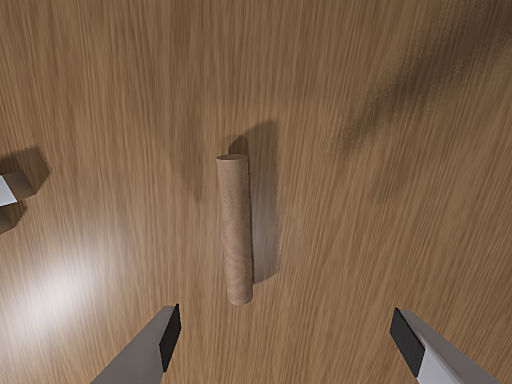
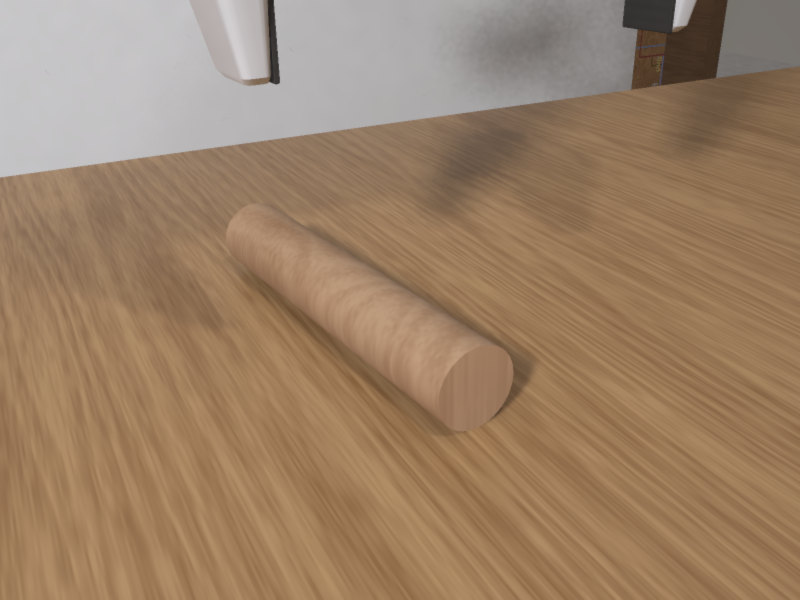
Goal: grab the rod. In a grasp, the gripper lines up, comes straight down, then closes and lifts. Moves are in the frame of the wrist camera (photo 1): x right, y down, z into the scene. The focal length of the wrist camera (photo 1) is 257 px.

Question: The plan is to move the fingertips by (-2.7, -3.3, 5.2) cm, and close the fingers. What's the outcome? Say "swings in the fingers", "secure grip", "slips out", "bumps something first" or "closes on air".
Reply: secure grip

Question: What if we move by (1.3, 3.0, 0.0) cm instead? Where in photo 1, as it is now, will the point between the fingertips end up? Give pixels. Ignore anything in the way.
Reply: (312, 380)

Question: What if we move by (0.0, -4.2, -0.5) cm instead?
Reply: (286, 230)
